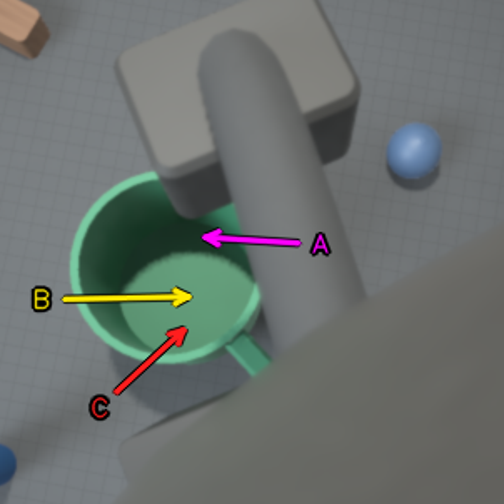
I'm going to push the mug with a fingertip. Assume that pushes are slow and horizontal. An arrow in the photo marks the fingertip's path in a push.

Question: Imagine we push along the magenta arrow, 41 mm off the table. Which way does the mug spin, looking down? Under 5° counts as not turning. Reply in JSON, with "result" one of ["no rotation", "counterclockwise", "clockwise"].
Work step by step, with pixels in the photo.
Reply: The push goes from (298, 243) to (205, 237).
In the photo, it goes mostly left.
The center of mass is at (188, 289).
The push's line passes above the center of mass.
Pushing left, above the center of mass, turns it counterclockwise.
Answer: {"result": "counterclockwise"}
